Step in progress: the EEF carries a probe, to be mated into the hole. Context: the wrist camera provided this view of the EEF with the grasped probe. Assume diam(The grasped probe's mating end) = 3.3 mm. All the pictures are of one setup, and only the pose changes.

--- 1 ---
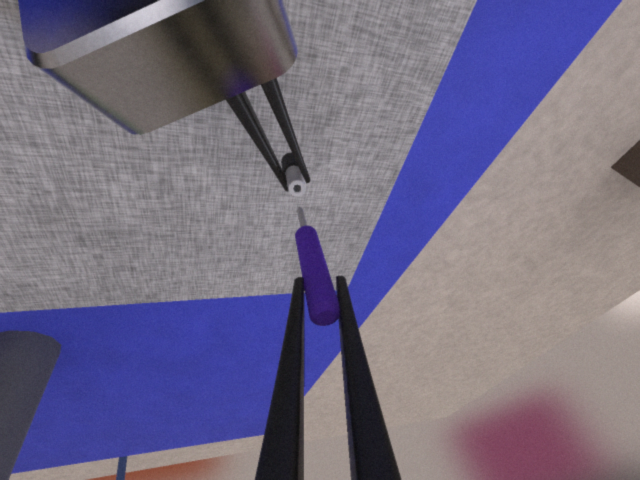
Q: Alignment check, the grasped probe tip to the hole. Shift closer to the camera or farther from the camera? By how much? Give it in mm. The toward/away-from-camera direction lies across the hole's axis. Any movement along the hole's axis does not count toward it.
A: Closer, 6.5 mm
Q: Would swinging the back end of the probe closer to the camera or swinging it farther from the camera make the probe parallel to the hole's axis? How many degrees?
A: Farther, 3°
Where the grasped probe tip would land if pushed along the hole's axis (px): x=297, y=200

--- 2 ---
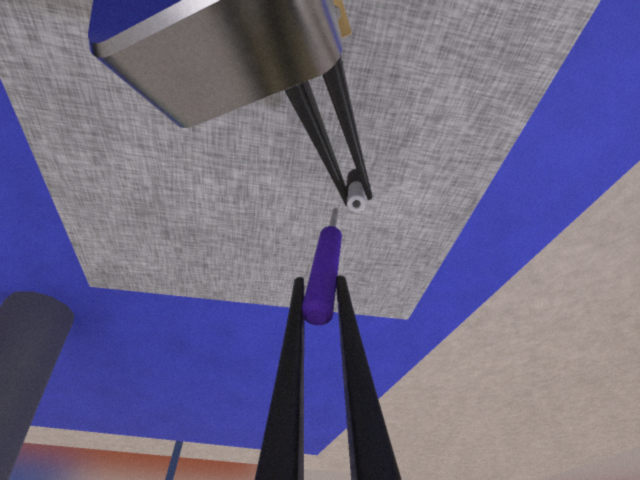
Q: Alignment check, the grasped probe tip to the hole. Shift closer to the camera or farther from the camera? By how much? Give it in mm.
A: Closer, 2.9 mm
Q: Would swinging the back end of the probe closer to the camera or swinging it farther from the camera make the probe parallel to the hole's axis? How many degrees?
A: Farther, 1°
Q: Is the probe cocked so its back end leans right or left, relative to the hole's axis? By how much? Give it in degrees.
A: 0°
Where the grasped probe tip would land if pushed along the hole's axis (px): x=335, y=207

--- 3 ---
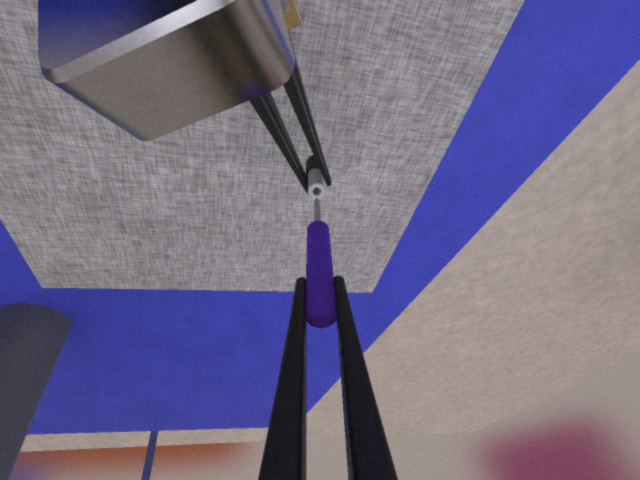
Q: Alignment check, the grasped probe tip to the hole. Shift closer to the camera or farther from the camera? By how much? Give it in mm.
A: 0.0 mm
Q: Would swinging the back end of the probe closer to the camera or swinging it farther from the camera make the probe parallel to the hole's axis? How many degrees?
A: 0°
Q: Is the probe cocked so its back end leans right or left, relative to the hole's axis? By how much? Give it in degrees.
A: 0°
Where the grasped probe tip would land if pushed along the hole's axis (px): x=316, y=191

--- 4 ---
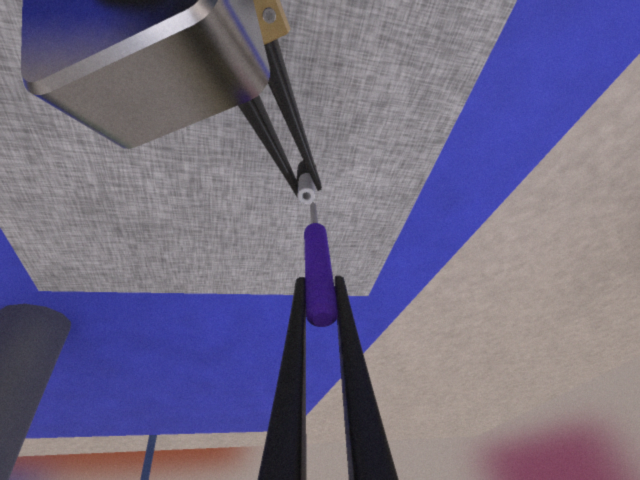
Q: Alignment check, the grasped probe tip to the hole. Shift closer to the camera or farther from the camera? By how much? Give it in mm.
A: Farther, 0.9 mm
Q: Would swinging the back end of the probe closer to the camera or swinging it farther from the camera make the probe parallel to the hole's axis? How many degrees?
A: Farther, 1°
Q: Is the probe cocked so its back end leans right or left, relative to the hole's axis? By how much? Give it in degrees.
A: Right, 2°
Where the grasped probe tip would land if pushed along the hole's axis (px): x=312, y=194

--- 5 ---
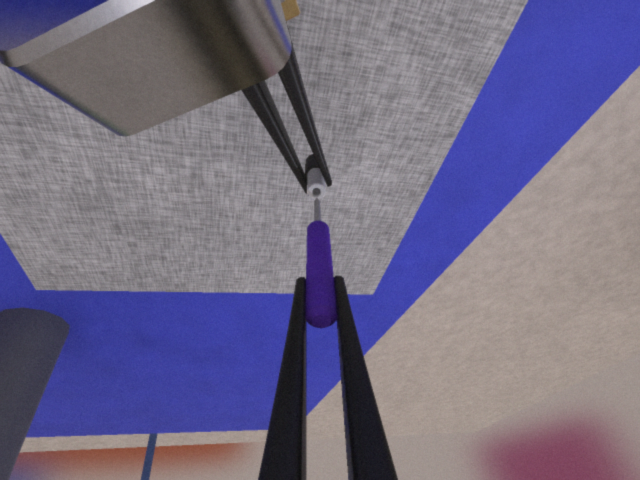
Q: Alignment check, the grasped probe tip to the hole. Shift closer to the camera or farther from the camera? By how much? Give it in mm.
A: Closer, 3.1 mm
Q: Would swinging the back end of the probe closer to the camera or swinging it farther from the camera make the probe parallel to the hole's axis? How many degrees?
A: 0°
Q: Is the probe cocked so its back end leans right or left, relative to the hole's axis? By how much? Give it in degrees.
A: 0°
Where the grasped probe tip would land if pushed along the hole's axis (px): x=316, y=197
